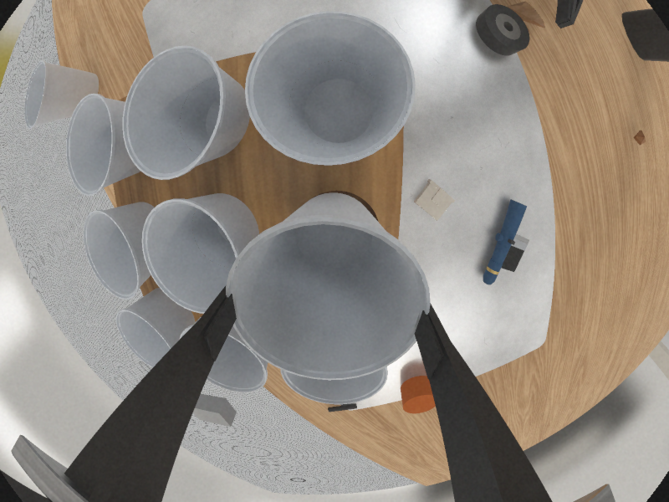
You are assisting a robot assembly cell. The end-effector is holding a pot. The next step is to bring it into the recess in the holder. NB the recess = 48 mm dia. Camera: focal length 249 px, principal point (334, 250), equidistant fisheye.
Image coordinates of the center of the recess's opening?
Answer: (337, 232)
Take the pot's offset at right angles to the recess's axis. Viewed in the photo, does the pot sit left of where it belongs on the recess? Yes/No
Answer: Yes
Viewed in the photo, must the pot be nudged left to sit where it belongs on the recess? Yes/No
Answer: No
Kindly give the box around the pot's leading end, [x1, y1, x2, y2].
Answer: [293, 193, 374, 268]
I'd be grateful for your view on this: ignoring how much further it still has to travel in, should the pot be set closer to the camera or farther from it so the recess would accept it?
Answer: farther
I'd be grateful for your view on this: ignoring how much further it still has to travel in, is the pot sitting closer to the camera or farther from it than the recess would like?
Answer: closer
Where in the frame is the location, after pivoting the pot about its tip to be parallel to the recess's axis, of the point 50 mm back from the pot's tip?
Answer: (323, 279)
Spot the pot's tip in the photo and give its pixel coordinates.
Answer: (333, 232)
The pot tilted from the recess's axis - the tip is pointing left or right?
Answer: left
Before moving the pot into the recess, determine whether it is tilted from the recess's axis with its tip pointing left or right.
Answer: left
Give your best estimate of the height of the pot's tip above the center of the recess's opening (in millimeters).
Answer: 5 mm
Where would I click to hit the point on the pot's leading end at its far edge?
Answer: (326, 267)
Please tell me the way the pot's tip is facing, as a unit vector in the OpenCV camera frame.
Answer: [0.03, -0.43, 0.90]
